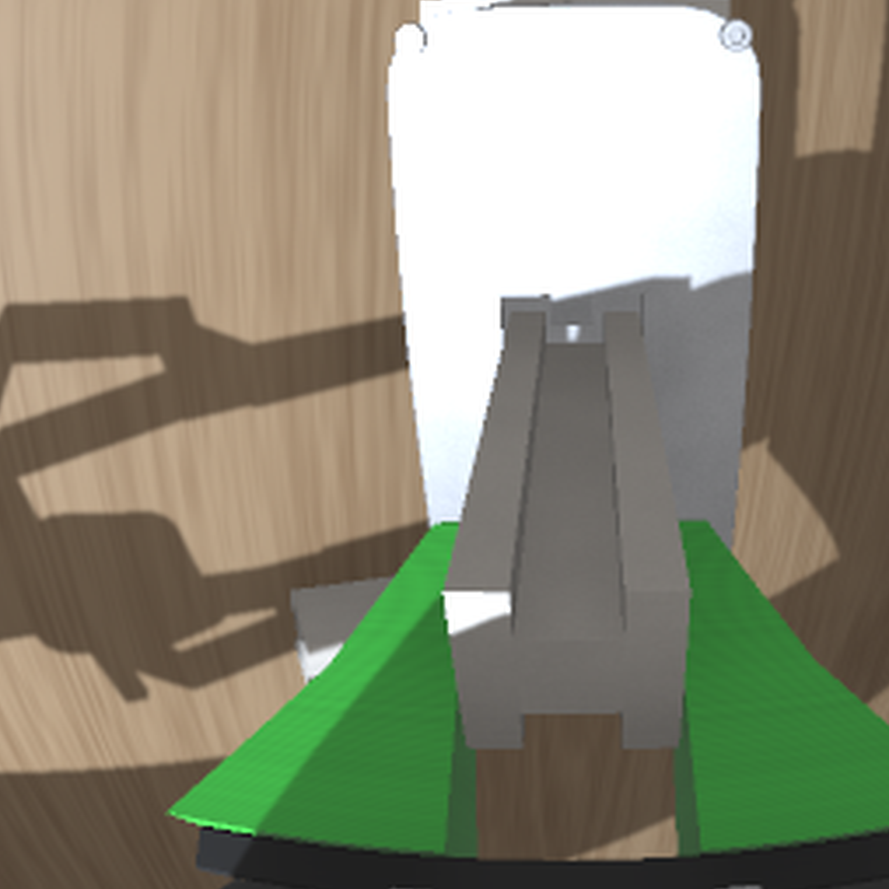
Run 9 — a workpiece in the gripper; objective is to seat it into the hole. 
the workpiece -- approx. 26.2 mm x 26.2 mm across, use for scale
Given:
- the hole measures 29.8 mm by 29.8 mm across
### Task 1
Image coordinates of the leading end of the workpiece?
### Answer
(575, 370)
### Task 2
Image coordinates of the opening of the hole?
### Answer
(573, 359)
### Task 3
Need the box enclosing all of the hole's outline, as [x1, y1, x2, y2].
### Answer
[500, 293, 643, 420]
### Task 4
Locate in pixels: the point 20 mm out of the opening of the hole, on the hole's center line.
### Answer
(572, 404)
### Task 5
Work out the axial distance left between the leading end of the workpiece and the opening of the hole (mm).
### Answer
2.8 mm
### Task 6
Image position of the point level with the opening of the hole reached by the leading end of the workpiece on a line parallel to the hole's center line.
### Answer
(575, 364)
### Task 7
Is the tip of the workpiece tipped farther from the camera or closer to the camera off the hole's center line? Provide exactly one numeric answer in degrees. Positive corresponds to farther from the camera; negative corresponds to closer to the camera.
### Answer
+3
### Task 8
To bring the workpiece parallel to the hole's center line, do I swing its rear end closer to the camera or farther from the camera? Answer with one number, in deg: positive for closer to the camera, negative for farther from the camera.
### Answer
-3
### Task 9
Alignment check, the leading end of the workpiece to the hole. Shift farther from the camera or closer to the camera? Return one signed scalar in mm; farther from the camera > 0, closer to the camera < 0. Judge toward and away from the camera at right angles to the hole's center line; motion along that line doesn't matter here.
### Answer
-1.1
